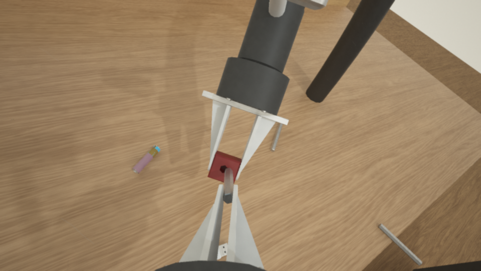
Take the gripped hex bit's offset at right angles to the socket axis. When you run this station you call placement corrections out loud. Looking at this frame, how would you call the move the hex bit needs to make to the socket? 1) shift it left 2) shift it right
1

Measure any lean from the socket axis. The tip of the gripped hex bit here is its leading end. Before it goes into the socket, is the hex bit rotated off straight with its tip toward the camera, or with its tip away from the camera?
It's rotated with its tip away from the camera.

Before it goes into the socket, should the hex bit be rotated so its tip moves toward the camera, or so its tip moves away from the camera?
It should be rotated so its tip moves toward the camera.

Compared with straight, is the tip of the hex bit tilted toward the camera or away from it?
The tip is tilted 3° away from the camera.

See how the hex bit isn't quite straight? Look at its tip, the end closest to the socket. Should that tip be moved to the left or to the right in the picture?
Right
